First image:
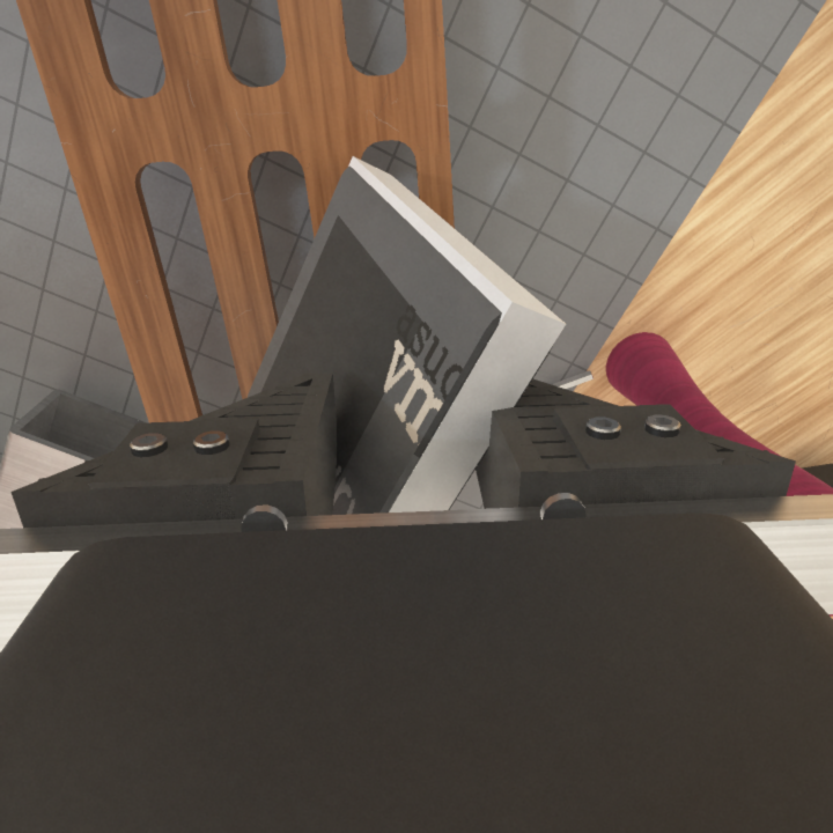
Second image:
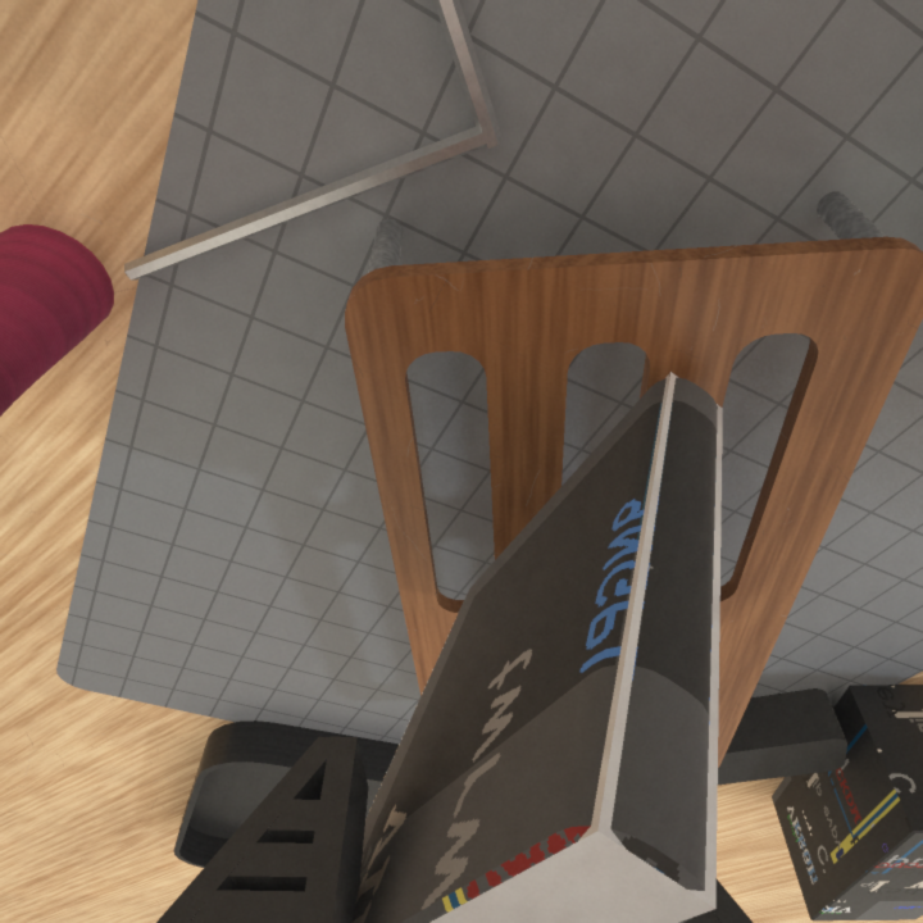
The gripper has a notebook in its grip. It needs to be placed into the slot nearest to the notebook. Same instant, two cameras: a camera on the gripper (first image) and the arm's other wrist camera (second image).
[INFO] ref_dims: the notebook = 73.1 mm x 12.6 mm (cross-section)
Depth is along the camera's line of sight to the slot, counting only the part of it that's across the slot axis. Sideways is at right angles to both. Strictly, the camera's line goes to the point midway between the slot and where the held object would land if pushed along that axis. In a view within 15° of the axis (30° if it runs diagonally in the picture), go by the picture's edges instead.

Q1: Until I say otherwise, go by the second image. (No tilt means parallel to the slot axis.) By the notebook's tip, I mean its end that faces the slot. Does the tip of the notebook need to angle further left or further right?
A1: Further left

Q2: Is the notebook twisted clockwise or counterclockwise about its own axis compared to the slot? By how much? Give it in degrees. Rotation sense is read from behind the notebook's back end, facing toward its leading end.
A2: Clockwise, 32°

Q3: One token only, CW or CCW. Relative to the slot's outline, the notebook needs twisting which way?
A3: CCW

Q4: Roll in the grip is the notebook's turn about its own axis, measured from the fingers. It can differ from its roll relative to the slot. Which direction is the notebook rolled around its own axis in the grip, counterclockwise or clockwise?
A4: Clockwise

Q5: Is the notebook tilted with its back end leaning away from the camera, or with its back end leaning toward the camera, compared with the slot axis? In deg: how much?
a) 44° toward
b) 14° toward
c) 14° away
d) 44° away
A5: b

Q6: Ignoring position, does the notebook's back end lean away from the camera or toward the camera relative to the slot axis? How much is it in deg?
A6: Toward, 14°

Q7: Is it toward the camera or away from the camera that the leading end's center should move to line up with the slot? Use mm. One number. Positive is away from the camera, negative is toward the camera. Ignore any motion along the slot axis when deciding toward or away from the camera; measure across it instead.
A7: -0.2

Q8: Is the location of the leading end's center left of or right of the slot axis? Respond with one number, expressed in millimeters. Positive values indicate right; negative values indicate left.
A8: -4.6

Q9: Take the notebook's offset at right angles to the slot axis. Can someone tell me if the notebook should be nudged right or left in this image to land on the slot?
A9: It should be nudged right.
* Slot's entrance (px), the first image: (298, 301)
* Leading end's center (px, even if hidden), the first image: (312, 300)
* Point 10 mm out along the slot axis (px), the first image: (292, 313)
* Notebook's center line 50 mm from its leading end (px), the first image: (368, 405)
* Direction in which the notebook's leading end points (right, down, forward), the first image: [-0.35, -0.56, 0.75]
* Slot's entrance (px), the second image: (595, 500)
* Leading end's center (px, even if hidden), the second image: (574, 517)
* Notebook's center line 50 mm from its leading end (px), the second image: (510, 727)
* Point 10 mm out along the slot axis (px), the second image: (603, 538)
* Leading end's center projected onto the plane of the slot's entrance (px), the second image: (572, 504)
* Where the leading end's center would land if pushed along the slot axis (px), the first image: (314, 296)

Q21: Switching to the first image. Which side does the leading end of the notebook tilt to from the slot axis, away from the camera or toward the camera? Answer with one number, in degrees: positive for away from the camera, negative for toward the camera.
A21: 0
